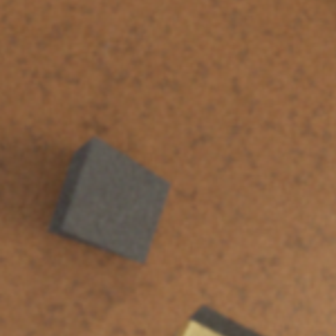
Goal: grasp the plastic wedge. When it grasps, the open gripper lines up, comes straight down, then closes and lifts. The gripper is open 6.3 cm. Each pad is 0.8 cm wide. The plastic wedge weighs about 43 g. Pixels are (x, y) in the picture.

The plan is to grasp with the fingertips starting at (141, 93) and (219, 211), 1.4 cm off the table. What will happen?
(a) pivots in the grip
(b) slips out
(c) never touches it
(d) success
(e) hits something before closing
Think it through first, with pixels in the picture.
Way in: clear.
Between the pads: nothing. They close 1.1 cm to the side of it.
Answer: c
